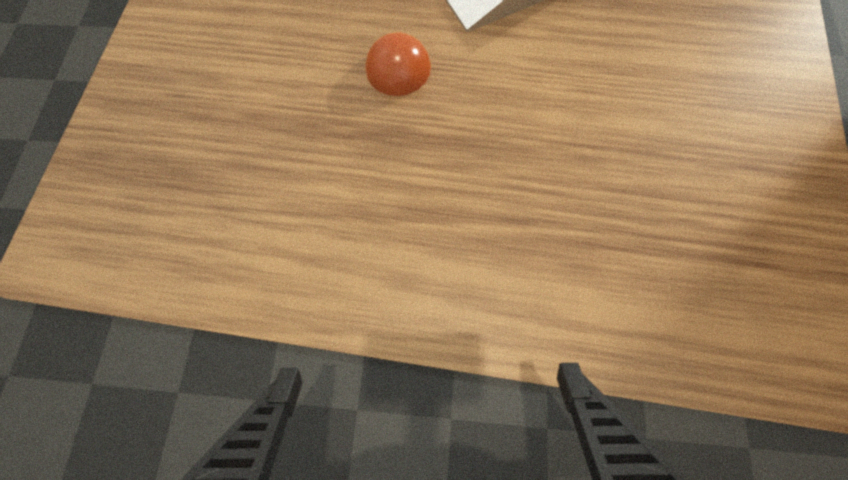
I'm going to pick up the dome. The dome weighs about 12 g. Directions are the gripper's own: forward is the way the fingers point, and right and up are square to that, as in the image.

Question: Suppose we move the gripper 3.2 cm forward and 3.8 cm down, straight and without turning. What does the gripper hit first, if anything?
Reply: Nothing
